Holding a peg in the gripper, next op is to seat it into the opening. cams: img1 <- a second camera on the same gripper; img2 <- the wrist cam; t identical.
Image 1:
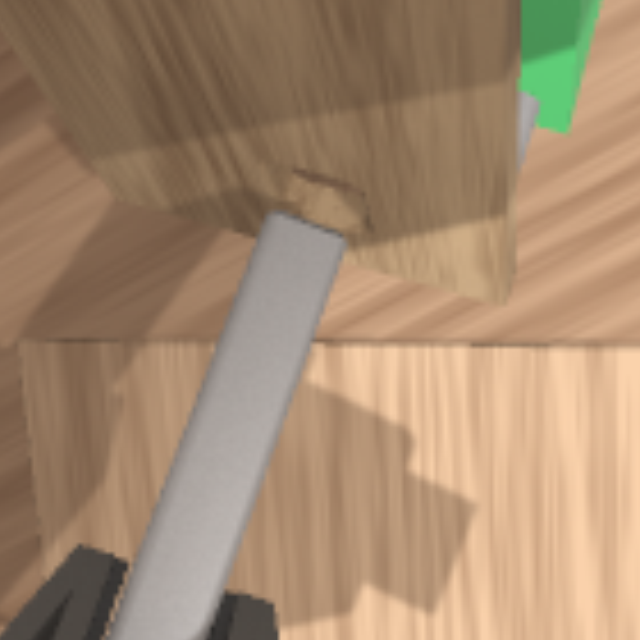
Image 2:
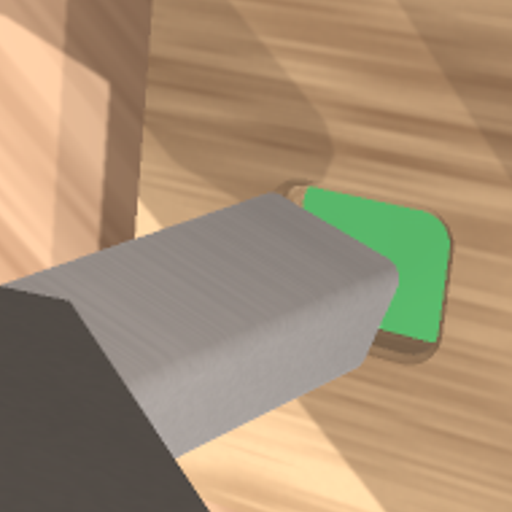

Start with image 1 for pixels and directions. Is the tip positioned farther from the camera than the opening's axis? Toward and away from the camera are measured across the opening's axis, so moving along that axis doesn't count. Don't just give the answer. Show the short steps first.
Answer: Image 1: tip at (303, 235), opening at (317, 199)
Image 2: tip at (315, 278), opening at (352, 271)
Let g be the gap along the axis, d the offset away from image 1's camera, and s the offset to the right in image 1
s ≈ -0.1 mm
In image 1 it looks 4.6 mm out along the axis: 0.94 g + 0.34 d = 4.6
In image 2 it looks -0.6 mm across the axis (down is positive): -0.75 d + 0.66 s = -0.6
Solving: g = 4.6 mm, d = 0.7 mm
Answer: Yes
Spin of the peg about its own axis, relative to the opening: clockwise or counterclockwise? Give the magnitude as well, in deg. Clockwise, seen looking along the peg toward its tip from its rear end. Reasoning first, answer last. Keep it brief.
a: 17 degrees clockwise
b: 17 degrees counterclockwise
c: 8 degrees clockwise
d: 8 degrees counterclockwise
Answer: Across its tip, its midline runs from (271, 222) to (335, 247)
Matched to the opening, that would run from (271, 226) to (335, 243)
So it's rolled about 17° clockwise
Answer: a
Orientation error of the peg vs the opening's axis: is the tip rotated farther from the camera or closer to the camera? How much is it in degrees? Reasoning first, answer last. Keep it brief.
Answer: If it were straight, the peg would be seen about 72° from end-on
It's seen about 72° from end-on
Its rear end leans 72 - 72 = 0°
Answer: 0 degrees
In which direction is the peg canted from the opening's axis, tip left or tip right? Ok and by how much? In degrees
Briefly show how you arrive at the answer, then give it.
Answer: Tip at (303, 235)
30 mm back along its center line: (215, 473)
If it were straight, that would be at (215, 473)
The difference has a component of 0.0 px left
At about 9.03 px/mm, that's 0.0 / 9.03 = 0.0 mm
Its rear end leans asin(0.0 / 30) = 0° that way
Answer: 0 degrees
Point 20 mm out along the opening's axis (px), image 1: (260, 352)
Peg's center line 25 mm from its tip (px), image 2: (131, 355)
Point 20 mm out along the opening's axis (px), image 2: (215, 329)
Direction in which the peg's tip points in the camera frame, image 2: [0.66, -0.24, 0.72]
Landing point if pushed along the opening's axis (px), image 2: (344, 266)
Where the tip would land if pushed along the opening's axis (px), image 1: (316, 201)
